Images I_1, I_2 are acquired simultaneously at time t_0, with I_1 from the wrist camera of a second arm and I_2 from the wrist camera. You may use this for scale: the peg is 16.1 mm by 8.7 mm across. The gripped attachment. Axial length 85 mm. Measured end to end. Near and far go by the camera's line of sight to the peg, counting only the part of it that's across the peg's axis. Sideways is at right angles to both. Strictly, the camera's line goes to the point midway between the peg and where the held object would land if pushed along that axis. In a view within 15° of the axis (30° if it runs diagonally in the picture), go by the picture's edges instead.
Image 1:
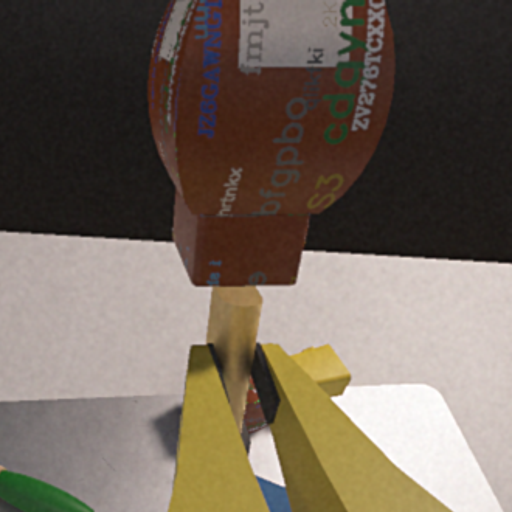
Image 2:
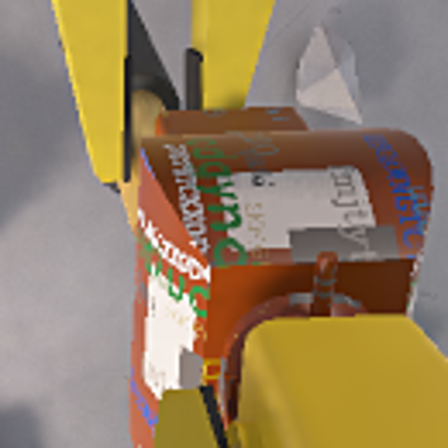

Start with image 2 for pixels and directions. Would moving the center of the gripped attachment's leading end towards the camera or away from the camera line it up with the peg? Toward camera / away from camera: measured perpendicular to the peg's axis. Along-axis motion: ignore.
Away
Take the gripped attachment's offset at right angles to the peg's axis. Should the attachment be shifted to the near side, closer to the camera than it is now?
No
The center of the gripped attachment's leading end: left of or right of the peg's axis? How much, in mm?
Right, 7.3 mm
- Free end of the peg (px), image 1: [237, 289]
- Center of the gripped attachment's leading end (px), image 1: [228, 260]
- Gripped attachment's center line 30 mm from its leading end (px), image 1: [250, 87]
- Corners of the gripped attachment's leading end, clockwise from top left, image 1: [171, 238], [258, 236], [298, 286], [192, 288]
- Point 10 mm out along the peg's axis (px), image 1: [243, 244]
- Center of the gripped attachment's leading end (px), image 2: [219, 201]
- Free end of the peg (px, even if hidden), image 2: [171, 225]
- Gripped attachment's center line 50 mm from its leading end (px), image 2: [309, 394]
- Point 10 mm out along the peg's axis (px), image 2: [182, 255]
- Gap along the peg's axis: 9.7 mm
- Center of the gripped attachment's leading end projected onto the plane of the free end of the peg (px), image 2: [206, 175]
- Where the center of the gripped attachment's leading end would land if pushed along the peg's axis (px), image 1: [223, 305]
